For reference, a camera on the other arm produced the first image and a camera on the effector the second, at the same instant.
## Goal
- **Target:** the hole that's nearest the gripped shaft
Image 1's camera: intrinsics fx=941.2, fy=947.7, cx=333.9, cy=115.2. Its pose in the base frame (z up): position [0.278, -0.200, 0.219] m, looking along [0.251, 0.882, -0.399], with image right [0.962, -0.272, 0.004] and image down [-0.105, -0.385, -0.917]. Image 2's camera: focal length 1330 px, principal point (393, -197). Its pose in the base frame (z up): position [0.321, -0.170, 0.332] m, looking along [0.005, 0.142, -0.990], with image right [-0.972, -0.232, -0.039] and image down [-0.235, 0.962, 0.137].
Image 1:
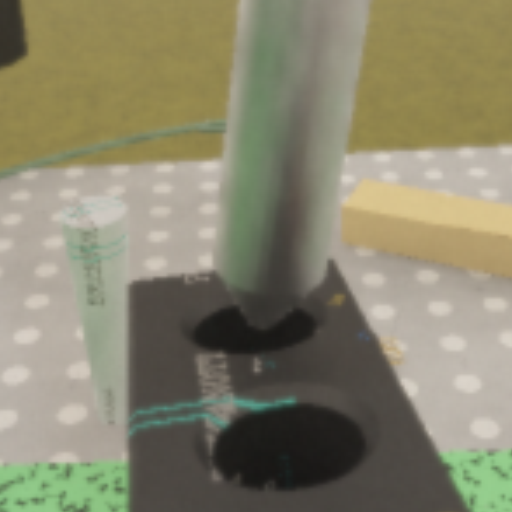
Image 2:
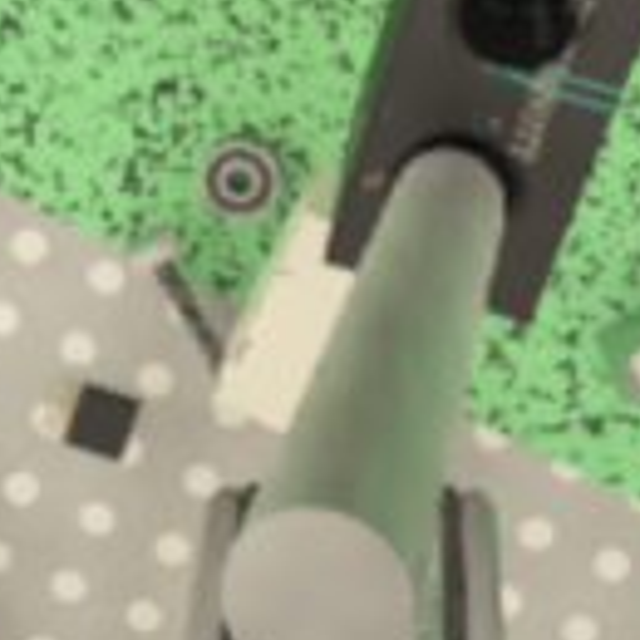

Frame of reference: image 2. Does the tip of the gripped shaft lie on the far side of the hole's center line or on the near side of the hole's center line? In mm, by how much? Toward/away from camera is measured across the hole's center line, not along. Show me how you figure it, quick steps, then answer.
Image 2: tip at (456, 181), hole at (457, 192)
Image 1: tip at (261, 319), hole at (254, 317)
Let g be the gap along the axis, d the offset away from image 2's camera, and s the offset to the right in image 2
s ≈ -0.3 mm
In image 2 it looks -1.7 mm out along the axis: 0.55 g + 0.84 d = -1.7
In image 1 it looks -0.4 mm out along the axis: 0.9 g + 0.41 d - 0.15 s = -0.4
Solving: g = 0.6 mm, d = -2.4 mm
Answer: Near side, 2.4 mm

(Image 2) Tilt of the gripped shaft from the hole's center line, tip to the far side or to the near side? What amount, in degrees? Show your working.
Tip at (456, 181)
50 mm back along its center line: (407, 331)
If it were straight, that would be at (442, 418)
The difference has a component of 75.8 px to the near side
At about 7.01 px/mm, that's 75.8 / 7.01 = 10.8 mm
Its rear end leans asin(10.8 / 50) = 12° that way, so its tip points to the far side
Answer: Far side, 12°

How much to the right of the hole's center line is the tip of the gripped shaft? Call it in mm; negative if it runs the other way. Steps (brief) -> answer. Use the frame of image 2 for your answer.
Tip at (456, 181), hole at (457, 192)
Gap along the axis ≈ 0.7 mm
Pushed straight in, it lands at (456, 178)
Its miss has a component of 1.7 px left
Scale that way ≈ 6.45 px/mm
Offset = 1.7 / 6.45 = 0.3 mm
Answer: -0.3

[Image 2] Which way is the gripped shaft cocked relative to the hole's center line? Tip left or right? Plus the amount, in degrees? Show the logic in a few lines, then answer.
Tip at (456, 181)
50 mm back along its center line: (407, 331)
If it were straight, that would be at (442, 418)
The difference has a component of 40.4 px left
At about 8.47 px/mm, that's 40.4 / 8.47 = 4.8 mm
Its rear end leans asin(4.8 / 50) = 6° that way, so its tip points right
Answer: Right, 6°

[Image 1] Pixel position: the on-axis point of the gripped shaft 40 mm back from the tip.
(296, 64)

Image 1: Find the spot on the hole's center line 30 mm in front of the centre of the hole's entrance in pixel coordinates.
(241, 122)

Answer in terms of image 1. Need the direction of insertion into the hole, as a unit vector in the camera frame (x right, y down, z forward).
[0.04, 0.97, 0.25]

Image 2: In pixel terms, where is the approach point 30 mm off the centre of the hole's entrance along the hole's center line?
(450, 320)

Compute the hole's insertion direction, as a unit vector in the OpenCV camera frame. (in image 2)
[0.08, -0.29, 0.95]

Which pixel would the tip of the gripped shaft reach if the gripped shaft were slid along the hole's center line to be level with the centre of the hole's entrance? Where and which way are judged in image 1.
(262, 323)
